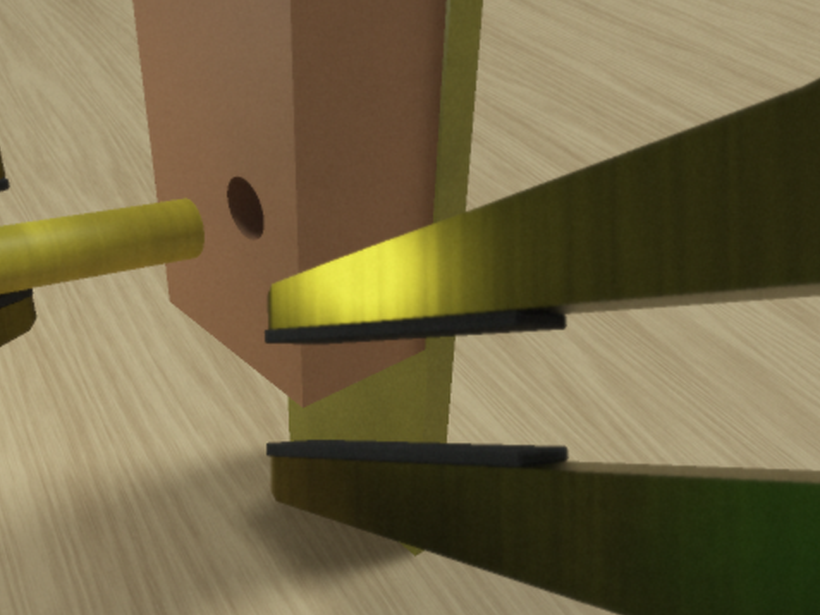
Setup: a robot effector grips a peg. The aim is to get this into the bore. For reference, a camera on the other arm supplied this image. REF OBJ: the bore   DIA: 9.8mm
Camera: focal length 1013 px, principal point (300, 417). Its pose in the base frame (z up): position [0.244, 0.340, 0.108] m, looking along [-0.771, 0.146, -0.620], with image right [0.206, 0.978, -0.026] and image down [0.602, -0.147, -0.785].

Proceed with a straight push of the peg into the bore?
Not yet. Swing the peg's rear end 9 degrees down in the image and 2 degrees away from the camera, pivoting on its tip. Then push it straight in.
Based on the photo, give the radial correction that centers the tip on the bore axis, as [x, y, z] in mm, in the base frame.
[0.0, 0.0, 0.0]
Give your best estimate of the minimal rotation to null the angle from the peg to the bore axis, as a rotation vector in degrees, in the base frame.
[8, 4, 3]
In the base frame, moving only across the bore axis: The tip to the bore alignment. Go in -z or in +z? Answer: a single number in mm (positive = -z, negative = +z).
0.0
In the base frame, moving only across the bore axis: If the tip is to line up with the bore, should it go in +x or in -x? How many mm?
0.0 mm
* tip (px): (189, 228)
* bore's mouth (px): (245, 208)
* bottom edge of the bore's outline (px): (256, 240)
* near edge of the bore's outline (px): (260, 203)
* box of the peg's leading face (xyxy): [175, 198, 204, 258]
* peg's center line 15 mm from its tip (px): (93, 244)
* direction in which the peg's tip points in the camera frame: [0.82, -0.24, 0.51]
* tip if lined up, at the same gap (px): (189, 228)
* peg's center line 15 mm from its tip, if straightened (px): (97, 261)
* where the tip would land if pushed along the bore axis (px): (245, 208)
